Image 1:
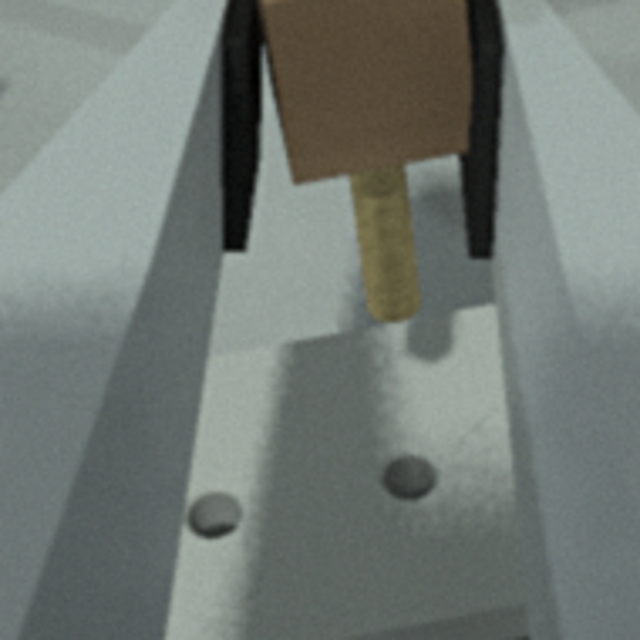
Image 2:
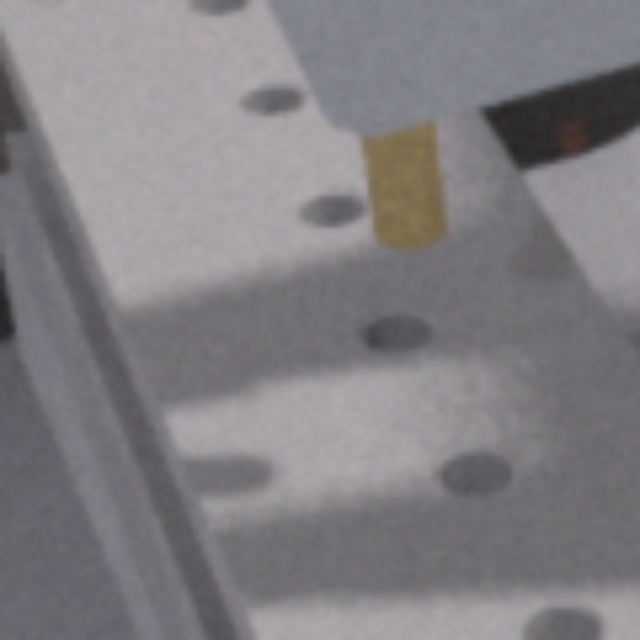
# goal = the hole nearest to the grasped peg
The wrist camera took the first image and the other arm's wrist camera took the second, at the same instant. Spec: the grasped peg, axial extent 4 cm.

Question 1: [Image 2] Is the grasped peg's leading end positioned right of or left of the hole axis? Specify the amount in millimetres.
left, 3.2 mm
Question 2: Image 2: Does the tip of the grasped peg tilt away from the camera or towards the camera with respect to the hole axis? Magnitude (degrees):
away, 2°
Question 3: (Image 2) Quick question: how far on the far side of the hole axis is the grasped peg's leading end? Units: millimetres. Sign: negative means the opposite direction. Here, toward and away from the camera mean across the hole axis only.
-0.4
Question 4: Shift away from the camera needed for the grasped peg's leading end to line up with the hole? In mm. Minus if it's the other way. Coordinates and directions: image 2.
+0.4
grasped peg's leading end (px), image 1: (394, 303)
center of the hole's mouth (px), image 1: (409, 475)
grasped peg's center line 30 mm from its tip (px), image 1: (359, 31)
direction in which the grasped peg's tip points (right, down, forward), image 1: [0.11, 0.78, 0.61]
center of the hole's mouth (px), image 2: (474, 469)
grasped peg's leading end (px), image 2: (411, 229)
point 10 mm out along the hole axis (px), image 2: (468, 353)
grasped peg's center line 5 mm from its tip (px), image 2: (402, 165)
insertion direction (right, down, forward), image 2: [-0.04, 0.78, 0.62]
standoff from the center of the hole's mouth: 20.5 mm
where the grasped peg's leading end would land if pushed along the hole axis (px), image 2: (428, 475)
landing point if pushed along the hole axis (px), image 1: (407, 446)
